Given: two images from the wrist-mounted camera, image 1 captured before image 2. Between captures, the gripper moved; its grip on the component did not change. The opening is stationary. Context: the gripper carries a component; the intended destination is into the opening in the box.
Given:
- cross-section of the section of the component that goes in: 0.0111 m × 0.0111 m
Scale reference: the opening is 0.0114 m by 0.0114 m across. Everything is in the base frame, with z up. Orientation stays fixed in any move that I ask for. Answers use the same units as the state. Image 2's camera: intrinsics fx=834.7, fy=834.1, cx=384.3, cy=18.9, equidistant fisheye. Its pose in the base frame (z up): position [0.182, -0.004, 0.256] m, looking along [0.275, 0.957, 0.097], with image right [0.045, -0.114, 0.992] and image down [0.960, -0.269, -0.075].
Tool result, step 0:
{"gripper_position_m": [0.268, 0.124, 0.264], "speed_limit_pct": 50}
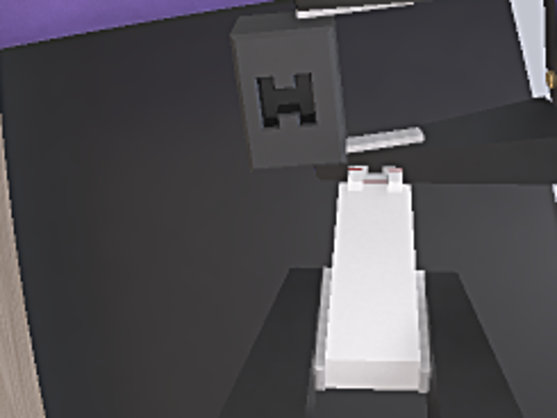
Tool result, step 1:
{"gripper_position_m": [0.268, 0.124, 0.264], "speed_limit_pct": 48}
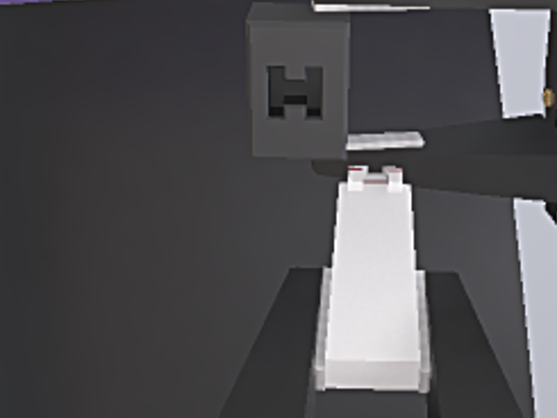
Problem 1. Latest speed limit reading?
48%
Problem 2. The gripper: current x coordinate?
0.268
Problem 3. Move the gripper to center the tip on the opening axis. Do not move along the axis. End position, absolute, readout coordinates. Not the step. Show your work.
Now at [0.268, 0.124, 0.264]
Move by [-0.019, 0.001, -0.016]
x: 0.268 - 0.019 = 0.249
y: 0.124 + 0.001 = 0.125
z: 0.264 - 0.016 = 0.248
Final answer: [0.249, 0.125, 0.248]
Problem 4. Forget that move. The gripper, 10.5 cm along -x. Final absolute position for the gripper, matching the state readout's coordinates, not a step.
[0.163, 0.124, 0.264]
